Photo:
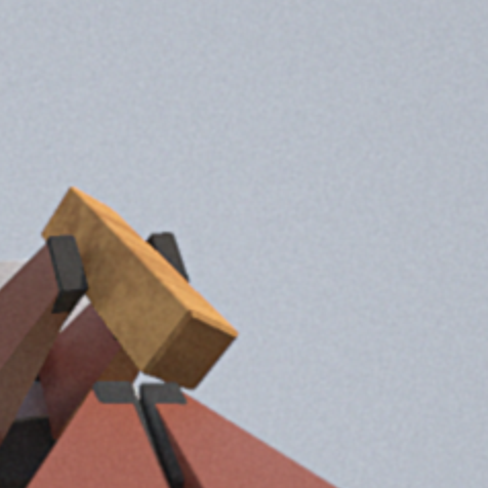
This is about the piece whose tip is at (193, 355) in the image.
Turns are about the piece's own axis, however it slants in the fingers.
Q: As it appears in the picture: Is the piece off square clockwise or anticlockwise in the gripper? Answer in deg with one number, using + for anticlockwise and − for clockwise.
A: -27

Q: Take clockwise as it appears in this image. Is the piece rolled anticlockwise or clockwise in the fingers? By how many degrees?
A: Clockwise, 27 degrees

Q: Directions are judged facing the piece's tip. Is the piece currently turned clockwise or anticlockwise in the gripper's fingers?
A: Clockwise

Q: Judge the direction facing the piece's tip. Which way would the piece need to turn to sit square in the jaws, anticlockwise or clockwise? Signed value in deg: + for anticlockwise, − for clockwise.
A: 27
